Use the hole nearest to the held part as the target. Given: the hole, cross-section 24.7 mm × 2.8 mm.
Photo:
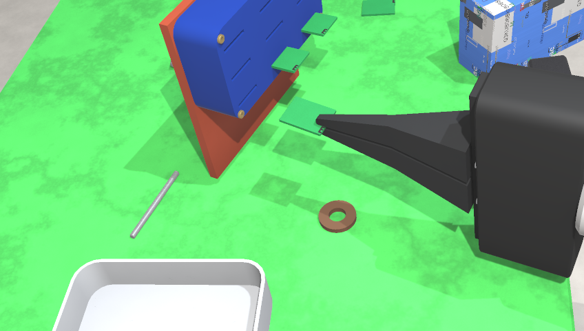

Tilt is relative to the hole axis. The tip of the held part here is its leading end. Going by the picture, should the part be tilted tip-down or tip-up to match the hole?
tip-down
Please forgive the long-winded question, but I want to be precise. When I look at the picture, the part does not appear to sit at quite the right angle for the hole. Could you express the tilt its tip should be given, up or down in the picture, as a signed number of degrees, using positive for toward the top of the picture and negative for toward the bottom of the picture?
-4°
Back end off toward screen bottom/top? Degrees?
Toward screen bottom, 4°
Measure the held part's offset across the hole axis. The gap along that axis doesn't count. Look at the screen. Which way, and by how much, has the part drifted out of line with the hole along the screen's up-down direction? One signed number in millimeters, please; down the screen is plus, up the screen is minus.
+1.5 mm
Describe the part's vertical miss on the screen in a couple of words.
Too far down
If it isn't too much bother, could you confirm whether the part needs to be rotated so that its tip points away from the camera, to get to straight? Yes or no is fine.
Yes
